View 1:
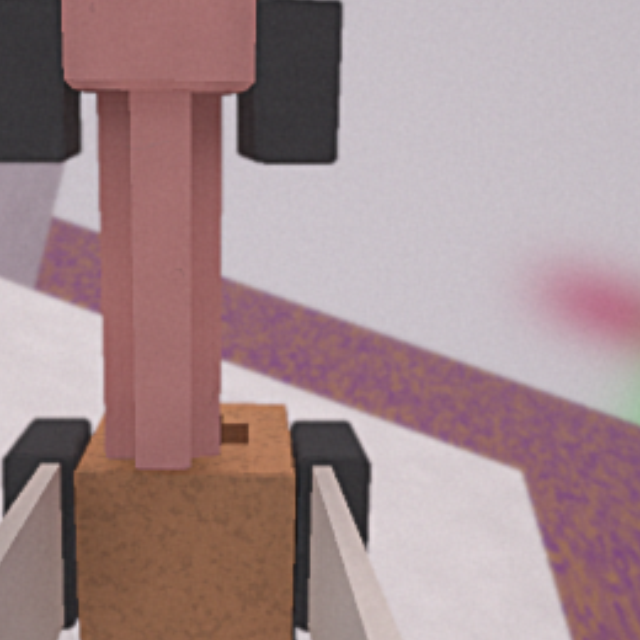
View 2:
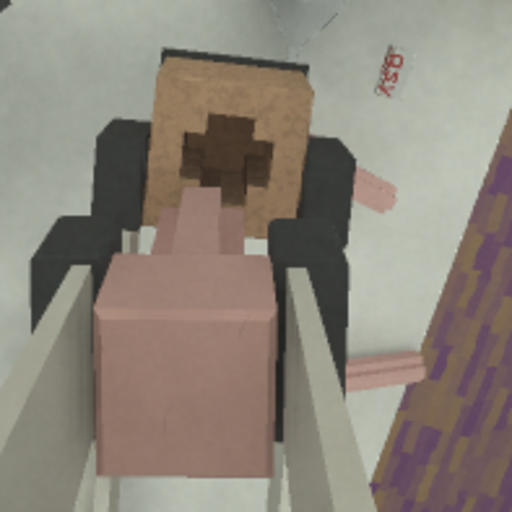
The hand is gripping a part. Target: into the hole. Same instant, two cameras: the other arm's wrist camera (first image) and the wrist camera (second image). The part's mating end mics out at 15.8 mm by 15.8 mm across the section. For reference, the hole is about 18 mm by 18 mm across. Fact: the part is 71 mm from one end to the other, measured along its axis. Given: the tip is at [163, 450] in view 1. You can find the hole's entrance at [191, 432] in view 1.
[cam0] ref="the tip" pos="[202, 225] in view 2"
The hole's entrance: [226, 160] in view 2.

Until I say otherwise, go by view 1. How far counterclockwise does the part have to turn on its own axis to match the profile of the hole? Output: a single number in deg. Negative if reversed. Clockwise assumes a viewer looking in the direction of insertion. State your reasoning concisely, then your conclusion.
Across its tip, its midline runs from [111, 451] to [214, 448]
Matched to the hole, that would run from [112, 449] to [214, 450]
So it's rolled about 6° counterclockwise
Answer: -6
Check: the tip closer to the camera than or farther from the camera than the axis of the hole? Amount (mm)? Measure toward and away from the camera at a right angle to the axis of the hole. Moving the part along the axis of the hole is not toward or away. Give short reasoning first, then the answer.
View 1: tip at [163, 450], hole at [191, 432]
View 2: tip at [202, 225], hole at [226, 160]
Let g be the gap along the axis, d the offset away from view 1's camera, and s the offset to the right in view 1
s ≈ -4.3 mm
In view 1 it looks -2.4 mm out along the axis: 0.94 g + 0.35 d + 0.01 s = -2.4
In view 2 it looks 13.0 mm out along the axis: 0.23 g - 0.97 d + 0.01 s = 13.0
Solving: g = 2.3 mm, d = -12.9 mm
Answer: 12.9 mm closer
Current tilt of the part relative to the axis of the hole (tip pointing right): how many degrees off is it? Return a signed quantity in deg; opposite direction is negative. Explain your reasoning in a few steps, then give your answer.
Tip at [163, 450]
50 mm back along its center line: [159, 83]
If it were straight, that would be at [159, 83]
The difference has a component of 0.0 px left
At about 7.82 px/mm, that's 0.0 / 7.82 = 0.0 mm
Its back end leans asin(0.0 / 50) = 0° that way
Answer: 0
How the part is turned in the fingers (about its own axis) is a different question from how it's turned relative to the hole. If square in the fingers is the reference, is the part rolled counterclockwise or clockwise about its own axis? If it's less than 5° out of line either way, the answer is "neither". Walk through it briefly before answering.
Across its tip, its midline runs from [111, 451] to [214, 448]
Square in the fingers, that would run from [111, 451] to [214, 448]
So it's rolled about 0°
Answer: neither
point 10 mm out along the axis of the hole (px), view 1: [191, 371]
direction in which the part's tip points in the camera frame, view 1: [-0.01, 0.97, 0.23]
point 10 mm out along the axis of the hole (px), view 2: [226, 172]
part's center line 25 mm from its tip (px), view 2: [198, 268]
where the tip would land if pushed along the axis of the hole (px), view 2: [203, 221]
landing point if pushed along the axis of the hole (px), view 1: [163, 465]
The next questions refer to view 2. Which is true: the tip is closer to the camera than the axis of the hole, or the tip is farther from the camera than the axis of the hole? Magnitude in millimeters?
13.0 mm farther
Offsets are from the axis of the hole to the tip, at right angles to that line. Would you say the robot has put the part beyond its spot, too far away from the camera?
Yes
